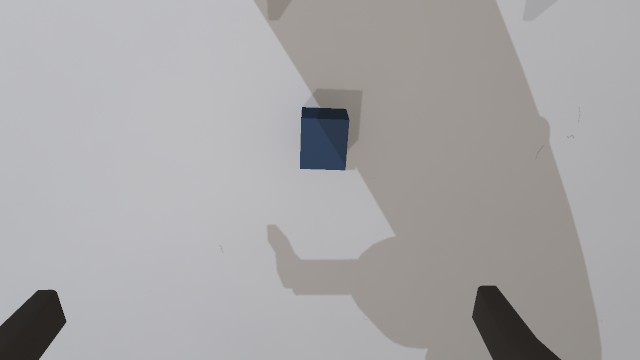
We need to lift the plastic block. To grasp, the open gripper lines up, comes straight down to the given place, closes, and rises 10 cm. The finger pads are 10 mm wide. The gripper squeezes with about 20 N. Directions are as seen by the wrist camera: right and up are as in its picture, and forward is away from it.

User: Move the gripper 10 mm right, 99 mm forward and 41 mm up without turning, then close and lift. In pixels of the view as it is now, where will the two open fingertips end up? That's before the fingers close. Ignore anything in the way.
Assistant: (211, 155) and (419, 154)

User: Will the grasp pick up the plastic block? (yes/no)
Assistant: yes

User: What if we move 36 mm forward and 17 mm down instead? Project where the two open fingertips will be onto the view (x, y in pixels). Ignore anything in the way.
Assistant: (130, 325) and (434, 321)

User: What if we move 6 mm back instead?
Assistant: (45, 315) and (484, 310)

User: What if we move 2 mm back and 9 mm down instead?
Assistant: (55, 349) and (478, 344)
